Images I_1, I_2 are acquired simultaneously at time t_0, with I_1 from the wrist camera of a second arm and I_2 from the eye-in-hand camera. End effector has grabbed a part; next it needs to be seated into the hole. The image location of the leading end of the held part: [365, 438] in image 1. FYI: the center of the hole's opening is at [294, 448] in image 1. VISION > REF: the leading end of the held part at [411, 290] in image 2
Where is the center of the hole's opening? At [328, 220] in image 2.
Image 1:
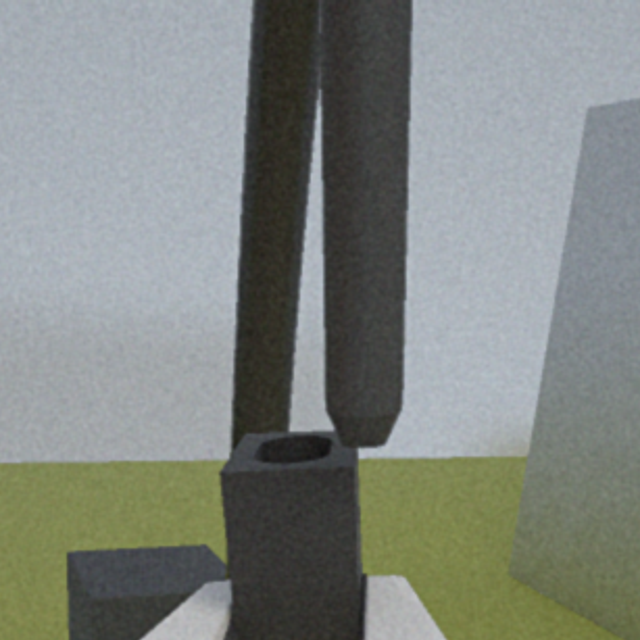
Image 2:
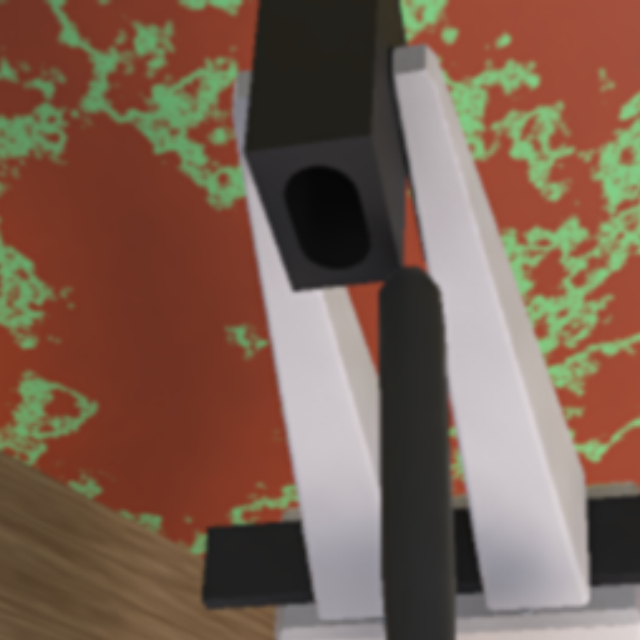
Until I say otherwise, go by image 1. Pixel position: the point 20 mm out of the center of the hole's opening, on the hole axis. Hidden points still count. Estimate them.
[282, 275]
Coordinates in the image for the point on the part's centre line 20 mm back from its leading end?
[366, 243]
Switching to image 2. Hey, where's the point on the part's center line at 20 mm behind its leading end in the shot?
[415, 420]
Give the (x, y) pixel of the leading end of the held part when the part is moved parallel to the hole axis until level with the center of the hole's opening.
[412, 273]
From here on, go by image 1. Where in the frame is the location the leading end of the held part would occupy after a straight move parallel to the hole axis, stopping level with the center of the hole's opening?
[365, 464]
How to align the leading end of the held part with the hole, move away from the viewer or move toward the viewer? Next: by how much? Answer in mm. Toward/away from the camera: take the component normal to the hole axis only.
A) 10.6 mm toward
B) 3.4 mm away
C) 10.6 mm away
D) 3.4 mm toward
C
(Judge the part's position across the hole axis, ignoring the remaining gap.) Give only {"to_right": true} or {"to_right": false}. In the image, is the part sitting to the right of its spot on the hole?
{"to_right": true}
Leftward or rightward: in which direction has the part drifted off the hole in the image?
Rightward
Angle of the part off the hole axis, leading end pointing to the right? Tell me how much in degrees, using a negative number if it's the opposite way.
-2
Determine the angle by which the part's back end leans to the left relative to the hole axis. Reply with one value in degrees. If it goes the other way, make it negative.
-2
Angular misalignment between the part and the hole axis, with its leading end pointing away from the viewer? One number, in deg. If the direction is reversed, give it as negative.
2
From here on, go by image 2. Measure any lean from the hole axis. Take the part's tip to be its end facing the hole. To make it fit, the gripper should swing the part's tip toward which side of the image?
Right
